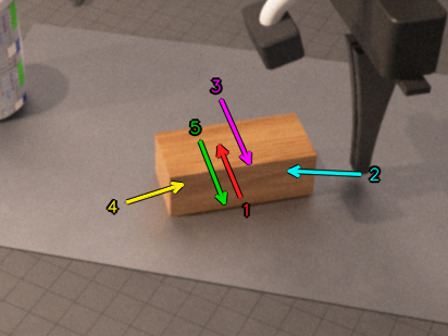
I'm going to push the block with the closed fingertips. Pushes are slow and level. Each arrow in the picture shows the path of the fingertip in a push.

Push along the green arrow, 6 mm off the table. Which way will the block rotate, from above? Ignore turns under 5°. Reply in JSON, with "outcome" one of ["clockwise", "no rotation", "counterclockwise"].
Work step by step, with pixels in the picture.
The push goes from (200, 141) to (224, 202).
In the picture, it goes mostly down.
The center of mass is at (233, 163). Projected to the push's height, it's at (233, 176).
The push's line passes left of the center of mass.
Pushing down, left of the center of mass, turns it counterclockwise.
Answer: {"outcome": "counterclockwise"}
